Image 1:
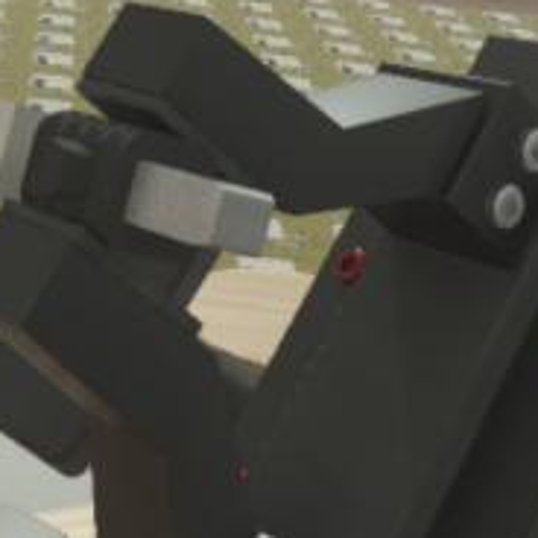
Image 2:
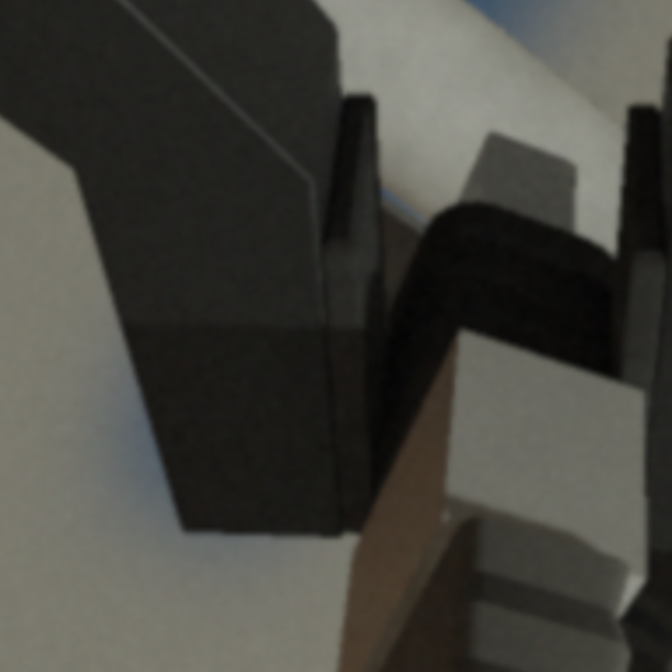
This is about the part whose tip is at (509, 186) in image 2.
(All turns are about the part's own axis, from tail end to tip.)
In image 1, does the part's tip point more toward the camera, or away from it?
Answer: Toward
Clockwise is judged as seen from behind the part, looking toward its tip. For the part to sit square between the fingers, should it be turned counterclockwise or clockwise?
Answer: Counterclockwise
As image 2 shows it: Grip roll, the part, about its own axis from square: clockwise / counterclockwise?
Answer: Clockwise
